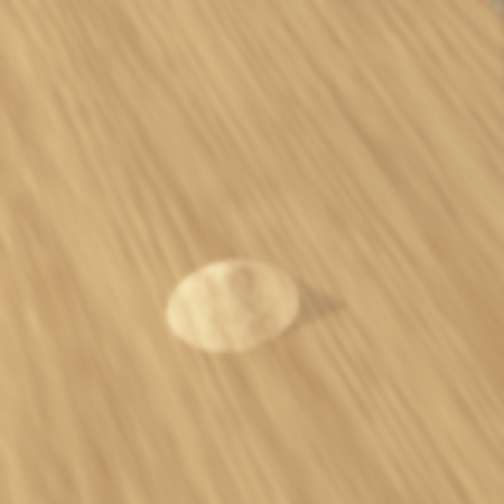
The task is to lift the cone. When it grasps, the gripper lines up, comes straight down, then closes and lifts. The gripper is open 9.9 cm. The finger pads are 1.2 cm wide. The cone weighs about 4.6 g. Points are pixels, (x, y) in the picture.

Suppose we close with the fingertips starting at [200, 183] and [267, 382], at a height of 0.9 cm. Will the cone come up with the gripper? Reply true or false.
false
